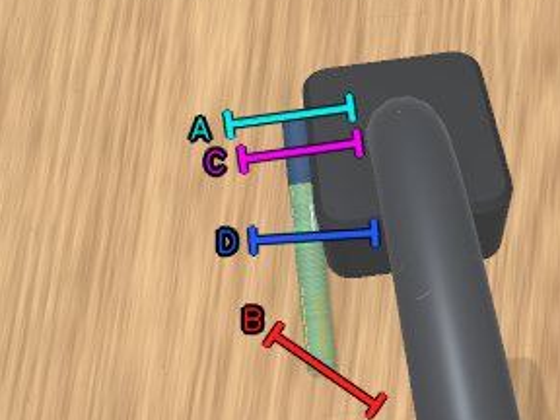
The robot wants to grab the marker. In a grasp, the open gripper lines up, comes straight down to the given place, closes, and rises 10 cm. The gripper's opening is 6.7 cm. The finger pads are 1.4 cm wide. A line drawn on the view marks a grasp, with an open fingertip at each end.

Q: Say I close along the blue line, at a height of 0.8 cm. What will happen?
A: It's held firmly, and lifts cleanly.
